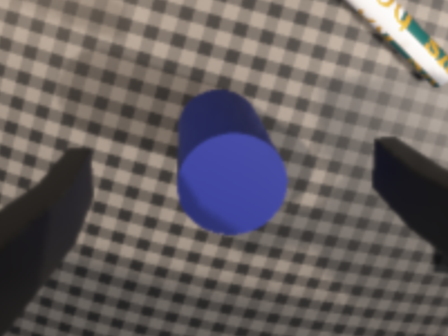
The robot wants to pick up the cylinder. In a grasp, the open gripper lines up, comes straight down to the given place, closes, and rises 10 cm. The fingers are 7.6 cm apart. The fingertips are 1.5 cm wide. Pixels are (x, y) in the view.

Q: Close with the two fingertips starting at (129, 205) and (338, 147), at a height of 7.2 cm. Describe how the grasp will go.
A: It's held firmly, and lifts cleanly.
